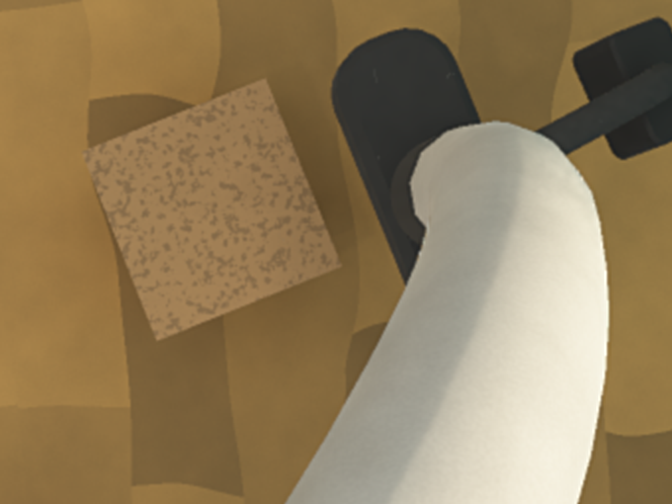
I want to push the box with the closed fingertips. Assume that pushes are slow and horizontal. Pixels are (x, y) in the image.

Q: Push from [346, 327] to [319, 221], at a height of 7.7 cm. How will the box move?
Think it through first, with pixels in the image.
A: In the image, it goes mostly up.
The center of mass is at [209, 212].
The push's line passes right of the center of mass.
Pushing up, right of the center of mass, turns it counterclockwise.
Answer: It slides, and turns counterclockwise by about 20° (seen from above).
